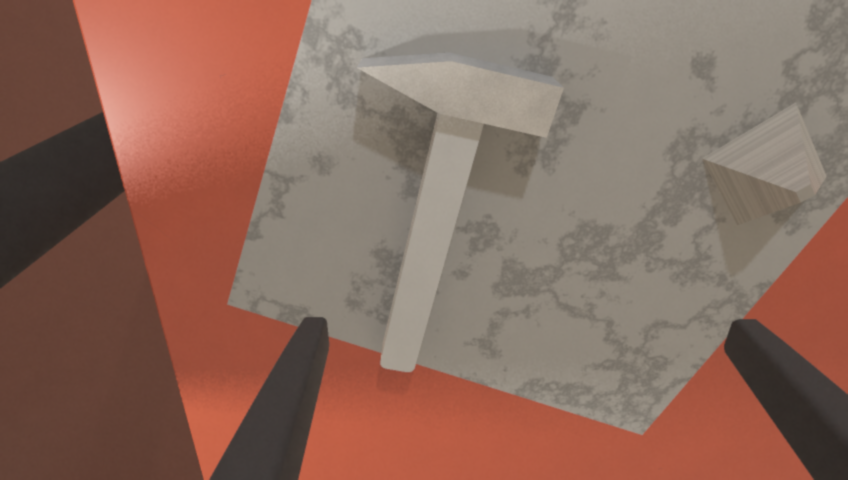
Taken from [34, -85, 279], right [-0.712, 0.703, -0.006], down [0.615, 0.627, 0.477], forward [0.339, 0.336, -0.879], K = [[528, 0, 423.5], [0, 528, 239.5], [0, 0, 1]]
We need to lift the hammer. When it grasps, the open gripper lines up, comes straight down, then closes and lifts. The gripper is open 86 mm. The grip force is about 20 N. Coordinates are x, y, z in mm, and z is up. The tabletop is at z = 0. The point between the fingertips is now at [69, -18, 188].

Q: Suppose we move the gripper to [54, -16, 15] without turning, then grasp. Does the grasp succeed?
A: No

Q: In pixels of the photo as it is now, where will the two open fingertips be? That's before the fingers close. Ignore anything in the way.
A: [409, 96] and [582, 97]
